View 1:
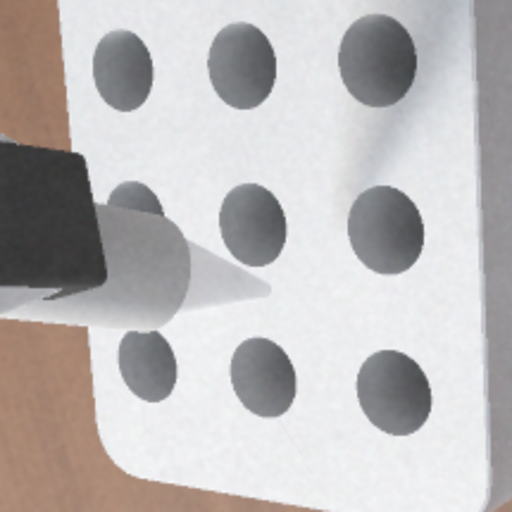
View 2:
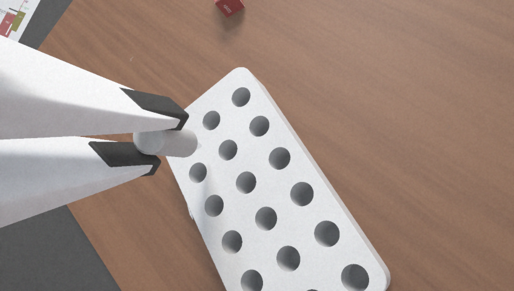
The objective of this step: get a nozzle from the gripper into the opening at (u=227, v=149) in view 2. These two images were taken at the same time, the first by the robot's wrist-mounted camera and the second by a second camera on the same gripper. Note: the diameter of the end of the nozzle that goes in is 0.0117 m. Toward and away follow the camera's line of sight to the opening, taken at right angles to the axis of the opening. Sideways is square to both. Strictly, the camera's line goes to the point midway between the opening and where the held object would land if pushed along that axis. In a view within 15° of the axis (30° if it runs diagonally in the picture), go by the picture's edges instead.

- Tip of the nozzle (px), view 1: (264,290)
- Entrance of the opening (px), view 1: (252,225)
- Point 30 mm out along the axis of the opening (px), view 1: (107,259)
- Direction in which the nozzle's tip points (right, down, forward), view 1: [0.61, 0.09, 0.79]
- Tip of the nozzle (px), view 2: (199,145)
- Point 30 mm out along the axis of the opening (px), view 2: (198,135)
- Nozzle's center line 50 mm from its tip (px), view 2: (156,137)
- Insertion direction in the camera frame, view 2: [0.41, 0.24, 0.88]
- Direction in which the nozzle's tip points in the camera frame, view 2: [0.21, 0.06, 0.98]
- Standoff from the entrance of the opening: 11 mm
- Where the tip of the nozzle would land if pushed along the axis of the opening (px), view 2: (209,150)
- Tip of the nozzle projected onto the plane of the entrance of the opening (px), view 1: (310,276)

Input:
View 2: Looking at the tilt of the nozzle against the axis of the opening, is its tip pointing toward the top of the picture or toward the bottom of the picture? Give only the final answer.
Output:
Up

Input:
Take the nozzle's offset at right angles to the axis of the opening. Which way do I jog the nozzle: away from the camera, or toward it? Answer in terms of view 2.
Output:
toward

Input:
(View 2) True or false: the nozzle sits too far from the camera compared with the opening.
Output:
True

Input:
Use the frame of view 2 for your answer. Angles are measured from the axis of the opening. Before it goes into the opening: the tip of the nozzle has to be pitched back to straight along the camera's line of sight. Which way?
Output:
Toward the lens

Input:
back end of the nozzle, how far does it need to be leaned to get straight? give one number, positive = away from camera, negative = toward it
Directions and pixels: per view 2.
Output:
+15.7°

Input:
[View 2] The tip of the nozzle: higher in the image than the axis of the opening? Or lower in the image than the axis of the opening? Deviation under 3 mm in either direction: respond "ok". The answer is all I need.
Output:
Lower

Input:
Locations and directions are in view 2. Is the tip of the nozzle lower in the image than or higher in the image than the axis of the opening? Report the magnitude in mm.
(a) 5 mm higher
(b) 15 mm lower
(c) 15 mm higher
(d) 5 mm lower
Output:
d
